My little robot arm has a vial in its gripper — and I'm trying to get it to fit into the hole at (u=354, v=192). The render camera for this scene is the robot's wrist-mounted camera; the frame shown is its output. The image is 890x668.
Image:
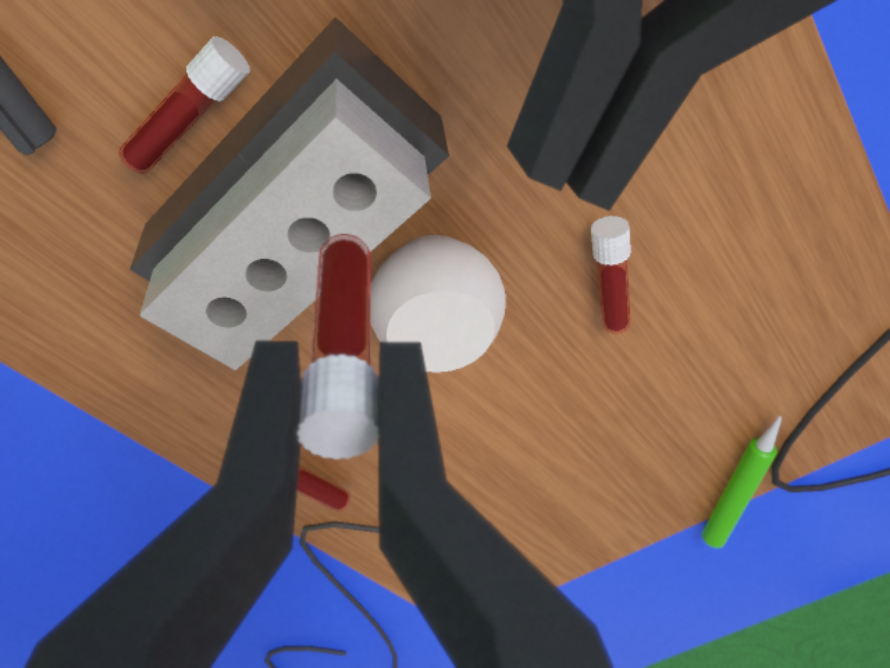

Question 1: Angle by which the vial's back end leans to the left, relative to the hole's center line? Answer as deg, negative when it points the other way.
1.4

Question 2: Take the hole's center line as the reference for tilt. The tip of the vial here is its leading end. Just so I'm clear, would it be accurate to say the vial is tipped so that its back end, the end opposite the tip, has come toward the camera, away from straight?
No

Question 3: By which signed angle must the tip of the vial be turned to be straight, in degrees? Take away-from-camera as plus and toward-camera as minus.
+2.7°

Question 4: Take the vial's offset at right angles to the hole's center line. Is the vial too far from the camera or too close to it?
Too close to the camera, by 12.4 mm.

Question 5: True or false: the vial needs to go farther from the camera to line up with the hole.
True

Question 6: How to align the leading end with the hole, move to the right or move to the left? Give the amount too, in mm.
right, 2.0 mm

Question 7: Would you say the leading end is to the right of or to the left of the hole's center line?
left

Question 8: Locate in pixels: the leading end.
(345, 252)

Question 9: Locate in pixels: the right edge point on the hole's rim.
(376, 192)

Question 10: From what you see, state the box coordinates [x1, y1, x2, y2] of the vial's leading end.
[321, 233, 368, 270]

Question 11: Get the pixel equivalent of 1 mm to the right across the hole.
4.5

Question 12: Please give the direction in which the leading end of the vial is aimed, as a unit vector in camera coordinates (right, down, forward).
[-0.07, -0.70, 0.71]

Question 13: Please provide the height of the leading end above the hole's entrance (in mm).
40.0 mm

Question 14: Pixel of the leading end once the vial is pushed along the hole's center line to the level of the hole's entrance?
(344, 141)
